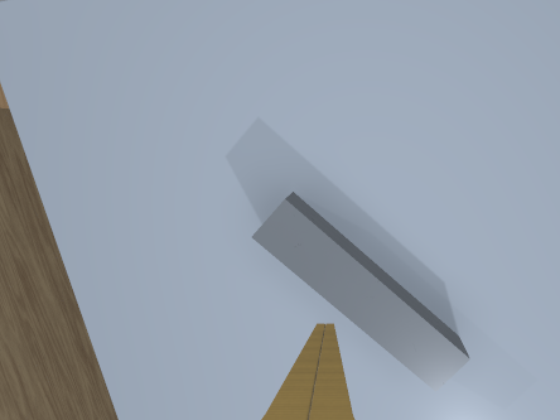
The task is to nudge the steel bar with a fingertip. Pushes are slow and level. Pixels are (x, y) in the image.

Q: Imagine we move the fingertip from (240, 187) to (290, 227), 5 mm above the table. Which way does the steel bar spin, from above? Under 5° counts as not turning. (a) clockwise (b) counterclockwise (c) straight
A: c
